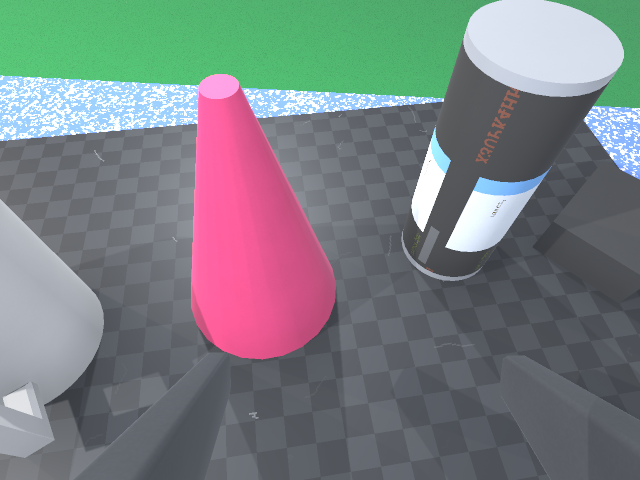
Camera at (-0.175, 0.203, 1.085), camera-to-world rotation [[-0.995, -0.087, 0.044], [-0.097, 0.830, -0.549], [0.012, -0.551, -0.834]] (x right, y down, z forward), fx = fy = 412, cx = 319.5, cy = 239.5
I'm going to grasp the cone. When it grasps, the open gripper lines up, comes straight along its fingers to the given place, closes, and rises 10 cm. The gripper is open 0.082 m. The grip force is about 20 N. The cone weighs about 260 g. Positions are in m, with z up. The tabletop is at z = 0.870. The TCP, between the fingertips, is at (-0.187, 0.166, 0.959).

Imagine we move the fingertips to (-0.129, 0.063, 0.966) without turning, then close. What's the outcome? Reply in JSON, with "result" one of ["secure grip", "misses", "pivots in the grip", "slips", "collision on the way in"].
{"result": "secure grip"}

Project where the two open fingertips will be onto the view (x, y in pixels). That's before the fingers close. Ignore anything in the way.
(147, 112) and (336, 115)

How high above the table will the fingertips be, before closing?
0.096 m
